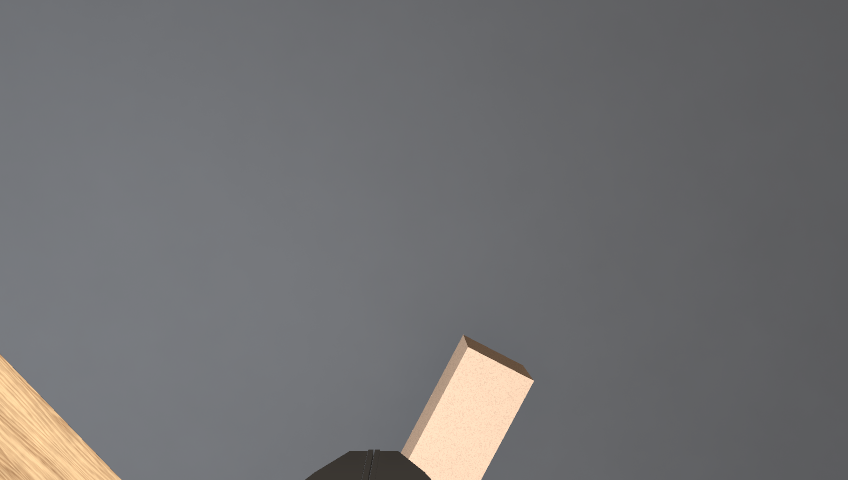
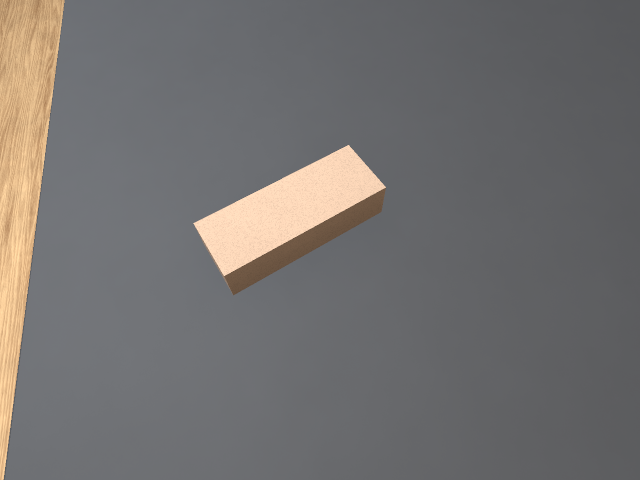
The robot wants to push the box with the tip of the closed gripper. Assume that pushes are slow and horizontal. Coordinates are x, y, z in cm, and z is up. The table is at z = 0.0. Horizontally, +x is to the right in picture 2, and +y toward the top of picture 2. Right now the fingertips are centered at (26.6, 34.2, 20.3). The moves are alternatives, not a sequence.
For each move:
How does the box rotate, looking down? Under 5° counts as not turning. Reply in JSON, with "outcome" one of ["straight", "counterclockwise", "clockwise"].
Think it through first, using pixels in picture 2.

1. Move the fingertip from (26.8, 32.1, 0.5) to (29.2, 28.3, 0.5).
Center of mass: (293, 217)
Path: (318, 149) to (351, 189)
Looking along the push, its line passes 5.1 cm left of the center of mass.
Pushing on the left turns it clockwise.
Answer: {"outcome": "clockwise"}

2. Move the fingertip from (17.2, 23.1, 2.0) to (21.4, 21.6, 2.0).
Center of mass: (293, 217)
Path: (172, 241) to (234, 261)
Looking along the push, its line passes 4.7 cm right of the center of mass.
Pushing on the right turns it counterclockwise.
Answer: {"outcome": "counterclockwise"}

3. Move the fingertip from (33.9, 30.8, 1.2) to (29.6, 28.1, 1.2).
Center of mass: (293, 217)
Path: (413, 156) to (358, 185)
The line of the push goes through the center of mass.
That leaves almost no lever to turn it.
Answer: {"outcome": "straight"}

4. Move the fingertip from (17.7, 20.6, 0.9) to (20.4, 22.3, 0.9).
Center of mass: (293, 217)
Path: (179, 283) to (223, 259)
The line of the push goes through the center of mass.
That leaves almost no lever to turn it.
Answer: {"outcome": "straight"}

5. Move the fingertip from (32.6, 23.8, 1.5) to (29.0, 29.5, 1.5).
Center of mass: (293, 217)
Path: (405, 233) to (348, 167)
Looking along the push, its line passes 5.7 cm right of the center of mass.
Pushing on the right turns it counterclockwise.
Answer: {"outcome": "counterclockwise"}

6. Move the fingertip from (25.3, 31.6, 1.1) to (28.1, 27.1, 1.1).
Center of mass: (293, 217)
Path: (299, 149) to (337, 196)
Looking along the push, its line passes 3.6 cm left of the center of mass.
Pushing on the left turns it clockwise.
Answer: {"outcome": "clockwise"}

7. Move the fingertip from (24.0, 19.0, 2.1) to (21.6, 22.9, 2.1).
Center of mass: (293, 217)
Path: (273, 298) to (239, 243)
Looking along the push, its line passes 4.1 cm left of the center of mass.
Pushing on the left turns it clockwise.
Answer: {"outcome": "clockwise"}

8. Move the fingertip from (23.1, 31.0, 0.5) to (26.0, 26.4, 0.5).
Center of mass: (293, 217)
Path: (271, 162) to (308, 211)
Looking along the push, its line passes 1.5 cm left of the center of mass.
Pushing on the left turns it clockwise.
Answer: {"outcome": "clockwise"}
